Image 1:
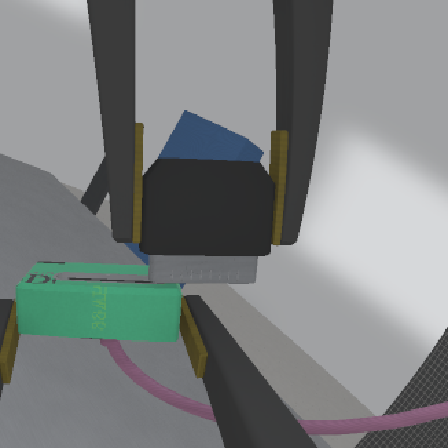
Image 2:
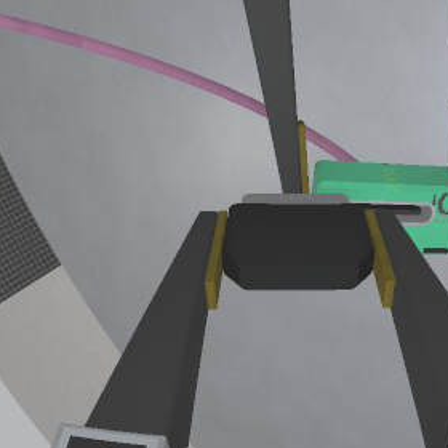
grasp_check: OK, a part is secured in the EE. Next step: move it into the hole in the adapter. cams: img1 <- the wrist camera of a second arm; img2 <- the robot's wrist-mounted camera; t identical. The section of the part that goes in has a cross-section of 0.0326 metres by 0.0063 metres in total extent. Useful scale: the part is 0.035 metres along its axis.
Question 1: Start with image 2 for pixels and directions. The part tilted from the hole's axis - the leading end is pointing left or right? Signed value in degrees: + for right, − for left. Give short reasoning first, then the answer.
Leading end at [295, 202]
30 mm back along its center line: [298, 264]
If it were straight, that would be at [298, 262]
The difference has a component of 0.8 px left
At about 3.96 px/mm, that's 0.8 / 3.96 = 0.2 mm
Its rear end leans asin(0.2 / 30) = 0° that way
Answer: 0
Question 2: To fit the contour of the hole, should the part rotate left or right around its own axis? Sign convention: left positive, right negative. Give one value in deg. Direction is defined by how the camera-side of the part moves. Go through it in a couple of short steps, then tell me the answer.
Across its leading end, its midline runs from [241, 201] to [348, 202]
Matched to the hole, that would run from [241, 199] to [348, 204]
So it's rolled about 3° left
Answer: -3
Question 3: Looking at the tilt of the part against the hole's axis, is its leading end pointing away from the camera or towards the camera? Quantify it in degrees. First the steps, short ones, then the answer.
If it were straight, the part would be seen about 31° from end-on
It's seen about 32° from end-on
Its rear end leans 32 - 31 = 1° away from the camera, so its leading end points towards the camera
Answer: Towards, 1°
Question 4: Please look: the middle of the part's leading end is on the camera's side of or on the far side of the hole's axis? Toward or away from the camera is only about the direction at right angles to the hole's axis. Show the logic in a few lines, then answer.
Image 2: leading end at [295, 202], hole at [382, 213]
Image 1: leading end at [202, 280], hole at [110, 278]
Let g be the gap along the axis, d the offset away from image 2's camera, and s the offset to the right in image 2
s ≈ -25.7 mm
In image 2 it looks -11.5 mm out along the axis: 0.56 g + 0.82 d + 0.12 s = -11.5
In image 1 it looks -0.4 mm out along the axis: 0.95 g + 0.3 d - 0.07 s = -0.4
Solving: g = 1.2 mm, d = -11.1 mm
Answer: Camera's side
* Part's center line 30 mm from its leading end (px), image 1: [208, 178]
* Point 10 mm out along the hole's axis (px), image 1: [110, 245]
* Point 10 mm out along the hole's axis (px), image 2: [388, 230]
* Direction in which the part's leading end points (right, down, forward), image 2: [-0.04, -0.43, 0.90]
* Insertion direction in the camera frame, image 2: [-0.04, -0.40, 0.91]
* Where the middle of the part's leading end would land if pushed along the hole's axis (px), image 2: [295, 200]
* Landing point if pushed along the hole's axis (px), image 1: [202, 284]
